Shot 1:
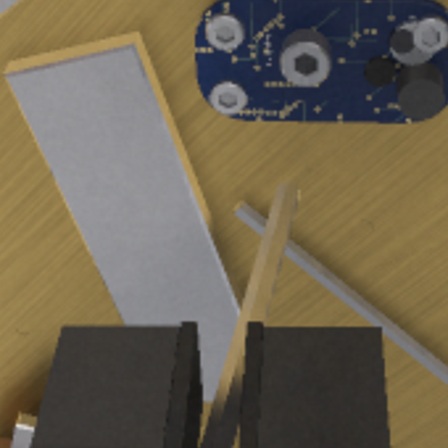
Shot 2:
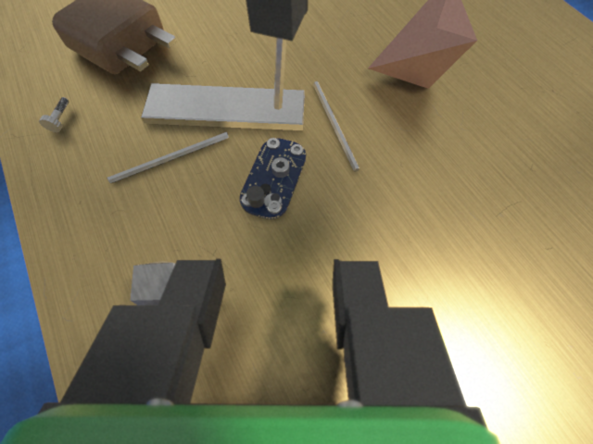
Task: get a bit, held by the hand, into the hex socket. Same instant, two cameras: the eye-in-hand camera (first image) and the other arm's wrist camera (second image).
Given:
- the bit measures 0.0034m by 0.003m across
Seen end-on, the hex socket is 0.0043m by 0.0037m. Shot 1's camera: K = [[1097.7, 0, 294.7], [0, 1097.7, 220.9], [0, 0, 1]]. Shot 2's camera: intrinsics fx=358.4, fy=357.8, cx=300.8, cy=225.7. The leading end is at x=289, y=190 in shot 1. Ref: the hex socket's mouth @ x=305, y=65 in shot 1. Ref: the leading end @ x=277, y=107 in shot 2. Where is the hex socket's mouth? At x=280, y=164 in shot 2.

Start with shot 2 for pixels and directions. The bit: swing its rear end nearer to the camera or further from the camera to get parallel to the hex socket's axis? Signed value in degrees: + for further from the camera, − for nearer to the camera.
-4
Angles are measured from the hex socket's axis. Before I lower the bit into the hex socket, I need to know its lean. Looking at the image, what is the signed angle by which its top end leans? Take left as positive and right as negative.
-5°
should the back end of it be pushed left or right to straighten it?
left
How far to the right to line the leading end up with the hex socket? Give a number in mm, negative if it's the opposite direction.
-0.4
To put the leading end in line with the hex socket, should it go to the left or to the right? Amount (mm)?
0.4 mm left
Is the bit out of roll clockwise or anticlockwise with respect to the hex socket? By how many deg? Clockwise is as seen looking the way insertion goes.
Can't tell exactly from this view: probably between 19 degrees clockwise and 13 degrees anticlockwise. A closer look or another angle would help.
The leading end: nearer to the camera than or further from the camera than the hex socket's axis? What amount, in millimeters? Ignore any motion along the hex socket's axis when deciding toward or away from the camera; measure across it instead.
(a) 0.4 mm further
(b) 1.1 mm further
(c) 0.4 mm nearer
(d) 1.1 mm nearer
b
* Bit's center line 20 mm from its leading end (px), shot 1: x=265, y=274
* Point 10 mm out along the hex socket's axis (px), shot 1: x=303, y=96
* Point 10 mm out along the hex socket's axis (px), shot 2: x=279, y=151
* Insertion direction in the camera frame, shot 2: [-0.01, 0.43, 0.90]
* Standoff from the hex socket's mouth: 36.0 mm
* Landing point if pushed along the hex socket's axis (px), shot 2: x=281, y=162
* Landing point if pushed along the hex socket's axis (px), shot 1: x=298, y=66
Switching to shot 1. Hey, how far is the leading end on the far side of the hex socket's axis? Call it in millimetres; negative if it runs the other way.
+0.1
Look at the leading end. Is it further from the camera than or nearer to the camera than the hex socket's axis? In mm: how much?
0.1 mm further
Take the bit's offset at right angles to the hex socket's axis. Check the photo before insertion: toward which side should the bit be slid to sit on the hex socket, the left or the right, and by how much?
The right, 1.2 mm
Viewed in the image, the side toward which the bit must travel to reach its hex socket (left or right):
Right
